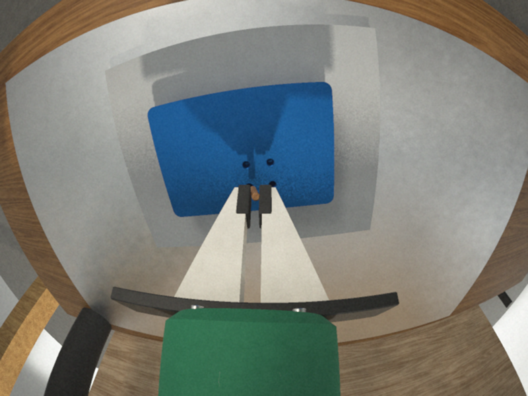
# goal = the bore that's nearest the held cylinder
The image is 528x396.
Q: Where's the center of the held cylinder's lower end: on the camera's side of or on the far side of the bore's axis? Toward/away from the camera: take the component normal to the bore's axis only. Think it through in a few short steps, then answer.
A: Tip at (252, 189), bore at (249, 186)
Gap along the axis ≈ 5.1 mm
Pushed straight in, it lands at (253, 186)
Its miss has a component of 1.5 px towards the camera
Scale that way ≈ 1.37 px/mm
Offset = 1.5 / 1.37 = 1.1 mm
Answer: camera's side
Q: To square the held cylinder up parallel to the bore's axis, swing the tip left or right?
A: right
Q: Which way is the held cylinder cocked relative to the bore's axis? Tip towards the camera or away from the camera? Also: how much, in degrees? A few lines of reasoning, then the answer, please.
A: Tip at (252, 189)
30 mm back along its center line: (255, 197)
If it were straight, that would be at (249, 213)
The difference has a component of 15.8 px towards the camera
At about 1.69 px/mm, that's 15.8 / 1.69 = 9.3 mm
Its rear end leans asin(9.3 / 30) = 18° that way, so its tip points away from the camera
Answer: 18° away
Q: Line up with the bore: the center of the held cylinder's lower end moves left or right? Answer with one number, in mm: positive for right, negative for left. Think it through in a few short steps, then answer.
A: Tip at (252, 189), bore at (249, 186)
Gap along the axis ≈ 5.1 mm
Pushed straight in, it lands at (253, 186)
Its miss has a component of 3.7 px right
Scale that way ≈ 1.51 px/mm
Offset = 3.7 / 1.51 = 2.5 mm
Answer: -2.5
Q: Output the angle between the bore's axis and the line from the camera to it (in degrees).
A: 25
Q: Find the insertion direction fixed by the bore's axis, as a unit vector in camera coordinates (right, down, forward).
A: [0.01, -0.46, 0.89]
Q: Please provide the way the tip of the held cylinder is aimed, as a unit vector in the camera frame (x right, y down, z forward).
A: [-0.10, -0.17, 0.98]
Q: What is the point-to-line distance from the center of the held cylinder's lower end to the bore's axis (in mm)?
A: 2.7
